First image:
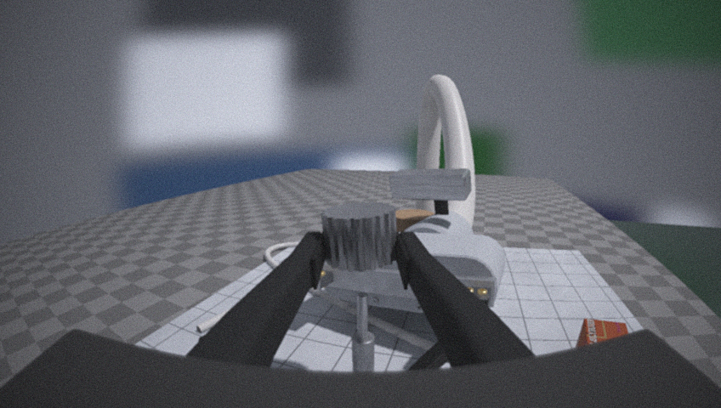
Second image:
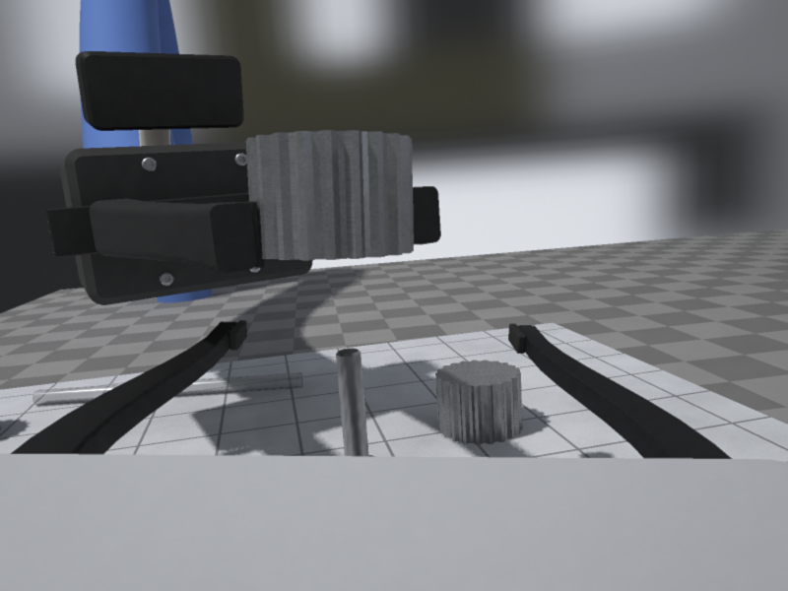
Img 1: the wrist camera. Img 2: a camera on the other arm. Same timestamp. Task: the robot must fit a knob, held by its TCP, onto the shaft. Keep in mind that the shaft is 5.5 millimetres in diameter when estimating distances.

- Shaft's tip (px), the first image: (362, 293)
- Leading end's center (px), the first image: (361, 257)
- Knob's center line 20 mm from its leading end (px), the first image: (358, 217)
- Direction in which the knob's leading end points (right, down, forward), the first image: [0.07, 0.98, 0.21]
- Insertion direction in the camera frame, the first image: [0.02, 0.98, 0.20]
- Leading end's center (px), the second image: (334, 252)
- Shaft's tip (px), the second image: (348, 351)
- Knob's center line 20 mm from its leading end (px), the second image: (330, 158)
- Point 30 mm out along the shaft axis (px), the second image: (336, 213)
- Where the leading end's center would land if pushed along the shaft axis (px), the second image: (342, 348)
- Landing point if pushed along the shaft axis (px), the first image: (362, 296)

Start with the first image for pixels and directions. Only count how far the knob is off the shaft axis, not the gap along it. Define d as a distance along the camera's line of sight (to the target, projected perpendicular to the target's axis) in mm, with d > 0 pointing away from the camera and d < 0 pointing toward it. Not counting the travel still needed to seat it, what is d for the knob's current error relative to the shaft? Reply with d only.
-3.1

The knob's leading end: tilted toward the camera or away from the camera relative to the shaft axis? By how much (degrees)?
0 degrees

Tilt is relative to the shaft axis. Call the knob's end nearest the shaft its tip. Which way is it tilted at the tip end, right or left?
right

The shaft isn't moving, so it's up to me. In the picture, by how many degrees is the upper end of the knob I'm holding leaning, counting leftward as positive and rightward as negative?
3°

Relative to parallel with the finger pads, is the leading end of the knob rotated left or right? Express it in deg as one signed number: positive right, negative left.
4

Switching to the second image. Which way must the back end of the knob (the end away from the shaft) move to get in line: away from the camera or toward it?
Toward it

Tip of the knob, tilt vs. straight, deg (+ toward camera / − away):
2°
